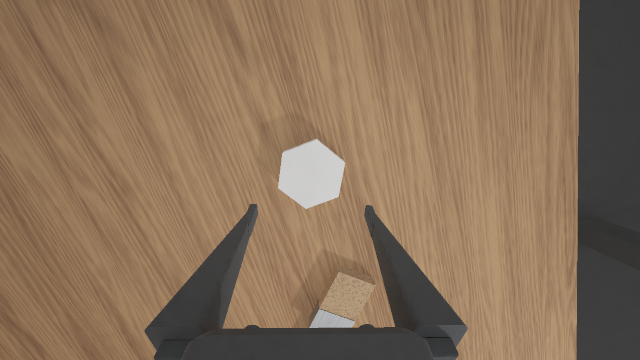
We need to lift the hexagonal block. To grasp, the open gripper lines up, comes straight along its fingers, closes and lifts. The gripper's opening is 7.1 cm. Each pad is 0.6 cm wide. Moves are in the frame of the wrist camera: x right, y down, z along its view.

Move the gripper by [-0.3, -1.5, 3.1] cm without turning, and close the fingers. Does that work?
No
